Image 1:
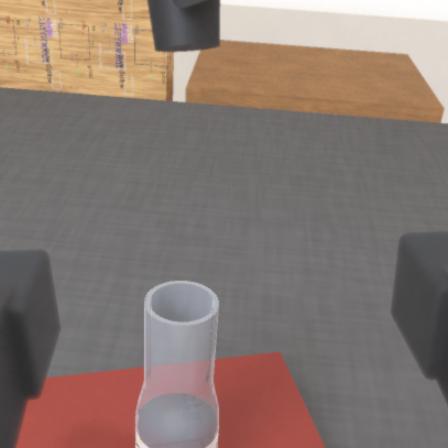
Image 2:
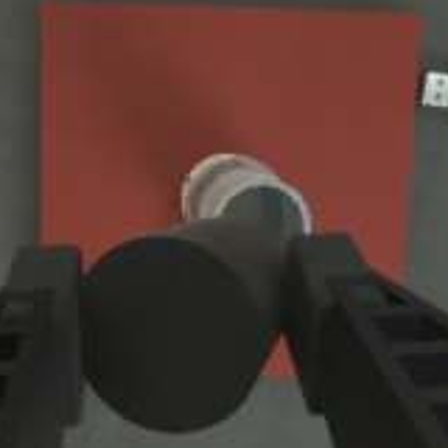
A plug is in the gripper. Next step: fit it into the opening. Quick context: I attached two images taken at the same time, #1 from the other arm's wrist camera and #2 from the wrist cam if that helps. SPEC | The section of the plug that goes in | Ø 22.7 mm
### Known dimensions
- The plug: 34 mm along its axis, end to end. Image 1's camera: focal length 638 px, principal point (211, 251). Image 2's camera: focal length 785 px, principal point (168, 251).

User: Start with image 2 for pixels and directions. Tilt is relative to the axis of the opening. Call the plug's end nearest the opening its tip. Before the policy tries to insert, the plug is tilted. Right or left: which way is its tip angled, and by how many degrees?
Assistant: Right, 21 degrees
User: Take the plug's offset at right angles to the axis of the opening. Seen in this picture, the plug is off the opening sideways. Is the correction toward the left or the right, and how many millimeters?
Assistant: Toward the right, 17 mm
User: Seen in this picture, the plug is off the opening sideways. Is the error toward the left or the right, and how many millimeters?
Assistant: Toward the left, 17 mm
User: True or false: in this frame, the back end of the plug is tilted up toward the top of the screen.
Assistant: False
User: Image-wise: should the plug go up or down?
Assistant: Down
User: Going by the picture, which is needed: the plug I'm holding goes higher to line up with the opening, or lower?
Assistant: lower
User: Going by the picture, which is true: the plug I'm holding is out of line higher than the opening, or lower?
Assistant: higher
